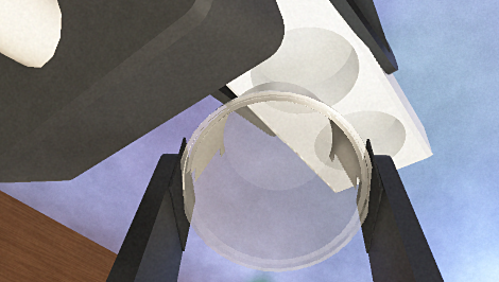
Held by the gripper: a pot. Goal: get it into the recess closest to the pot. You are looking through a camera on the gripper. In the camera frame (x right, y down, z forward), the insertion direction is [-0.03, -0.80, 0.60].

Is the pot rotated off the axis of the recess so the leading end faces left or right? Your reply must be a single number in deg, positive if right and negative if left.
0

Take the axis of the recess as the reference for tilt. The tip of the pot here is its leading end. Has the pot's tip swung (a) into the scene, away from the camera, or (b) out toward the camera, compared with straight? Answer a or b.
a

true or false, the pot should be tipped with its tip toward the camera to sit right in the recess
true

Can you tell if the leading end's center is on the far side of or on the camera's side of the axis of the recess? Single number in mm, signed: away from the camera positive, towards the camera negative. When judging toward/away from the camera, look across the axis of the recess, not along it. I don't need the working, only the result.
-2

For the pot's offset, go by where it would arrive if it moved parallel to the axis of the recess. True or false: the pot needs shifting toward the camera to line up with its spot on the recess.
False

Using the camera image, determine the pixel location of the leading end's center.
(277, 139)

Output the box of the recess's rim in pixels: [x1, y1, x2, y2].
[250, 27, 359, 113]

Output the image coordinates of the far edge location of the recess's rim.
(306, 113)

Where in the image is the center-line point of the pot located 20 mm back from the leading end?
(276, 158)

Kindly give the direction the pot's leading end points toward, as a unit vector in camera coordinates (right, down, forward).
[0.03, -0.36, 0.93]

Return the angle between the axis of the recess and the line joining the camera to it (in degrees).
40

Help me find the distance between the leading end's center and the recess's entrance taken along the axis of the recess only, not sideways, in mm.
35

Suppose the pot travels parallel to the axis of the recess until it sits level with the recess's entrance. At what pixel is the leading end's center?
(274, 73)

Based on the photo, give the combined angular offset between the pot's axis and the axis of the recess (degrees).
32
